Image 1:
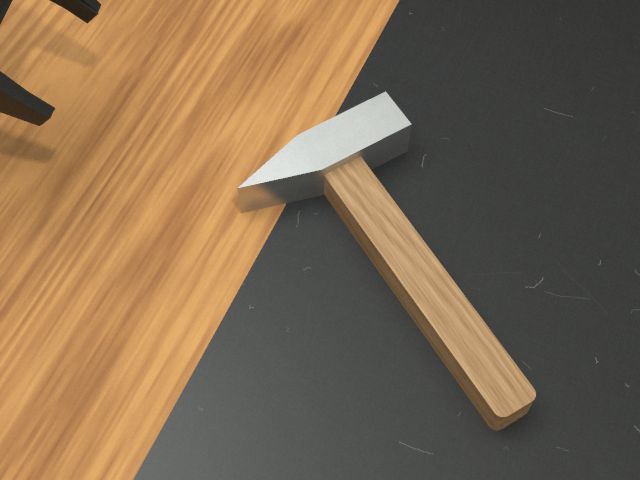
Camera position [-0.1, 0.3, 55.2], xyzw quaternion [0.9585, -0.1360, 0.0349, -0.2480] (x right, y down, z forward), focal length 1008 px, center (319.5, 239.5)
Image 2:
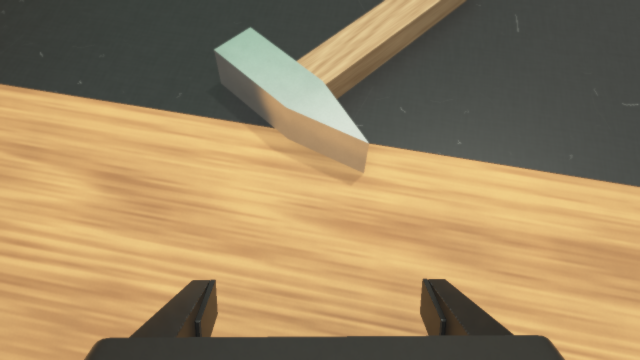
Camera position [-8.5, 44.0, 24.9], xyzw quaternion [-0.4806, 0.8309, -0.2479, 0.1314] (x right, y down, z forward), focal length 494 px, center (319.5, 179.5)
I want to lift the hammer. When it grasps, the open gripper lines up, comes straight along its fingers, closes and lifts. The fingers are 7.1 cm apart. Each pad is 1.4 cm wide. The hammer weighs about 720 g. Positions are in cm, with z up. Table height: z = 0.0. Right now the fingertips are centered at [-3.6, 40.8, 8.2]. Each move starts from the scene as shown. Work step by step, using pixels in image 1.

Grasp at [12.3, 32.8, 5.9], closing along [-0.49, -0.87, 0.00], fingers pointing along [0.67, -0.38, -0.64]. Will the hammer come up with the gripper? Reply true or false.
Open fingertips: [356, 180] and [381, 85]
Their height above the table: 5.9 cm
Way in: clear.
Between the pads: nothing. They close 3.1 cm to the side of it.
Answer: false

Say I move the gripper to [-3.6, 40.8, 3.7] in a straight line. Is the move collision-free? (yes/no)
Path of the gripper's tip: [72, 64] to [87, 110]
Height above the table: 8.2 cm to 3.7 cm
Nothing is in the way.
Answer: yes
